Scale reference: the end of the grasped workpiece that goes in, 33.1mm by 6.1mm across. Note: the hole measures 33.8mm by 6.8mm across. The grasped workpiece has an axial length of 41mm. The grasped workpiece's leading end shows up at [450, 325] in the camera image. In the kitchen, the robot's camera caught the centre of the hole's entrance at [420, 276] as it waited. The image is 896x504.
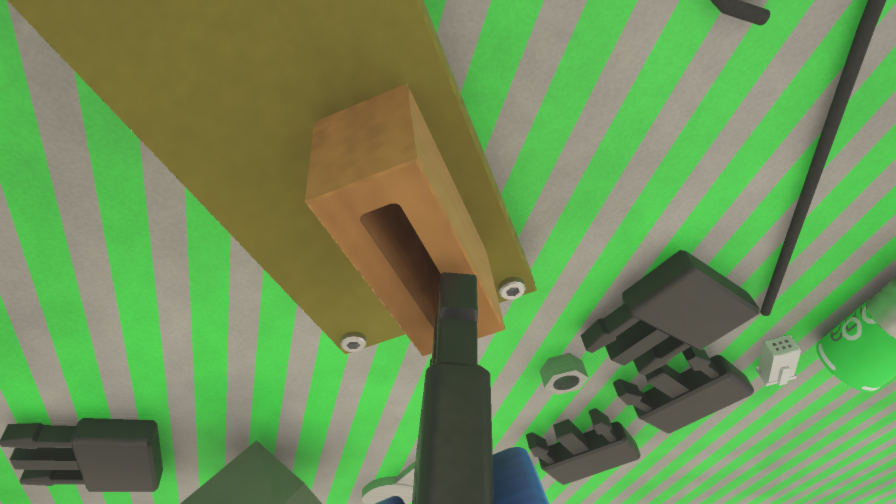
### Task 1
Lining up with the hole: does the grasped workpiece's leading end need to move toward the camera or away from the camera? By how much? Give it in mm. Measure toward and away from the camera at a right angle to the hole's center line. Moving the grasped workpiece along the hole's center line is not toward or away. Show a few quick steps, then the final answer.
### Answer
Leading end at [450, 325], hole at [420, 276]
Gap along the axis ≈ 1.6 mm
Pushed straight in, it lands at [449, 318]
Its miss has a component of 45.8 px away from the camera
Scale that way ≈ 3.59 px/mm
Offset = 45.8 / 3.59 = 12.8 mm
Final answer: Toward, 12.8 mm
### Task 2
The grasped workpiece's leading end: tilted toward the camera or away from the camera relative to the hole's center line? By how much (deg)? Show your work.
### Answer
If it were straight, the grasped workpiece would be seen about 53° from end-on
It's seen about 54° from end-on
Its rear end leans 54 - 53 = 1° away from the camera, so its leading end points toward the camera
Final answer: Toward, 1°
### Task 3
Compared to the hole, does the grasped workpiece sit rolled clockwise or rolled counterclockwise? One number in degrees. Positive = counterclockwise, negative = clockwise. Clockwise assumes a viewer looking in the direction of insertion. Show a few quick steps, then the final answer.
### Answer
Across its leading end, its midline runs from [434, 324] to [466, 326]
Matched to the hole, that would run from [435, 328] to [466, 322]
So it's rolled about 26° clockwise
Final answer: -26
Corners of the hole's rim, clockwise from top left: [356, 216], [397, 200], [470, 324], [437, 334]
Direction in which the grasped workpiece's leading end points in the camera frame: [0.03, -0.72, 0.70]
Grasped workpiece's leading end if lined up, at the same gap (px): [421, 283]
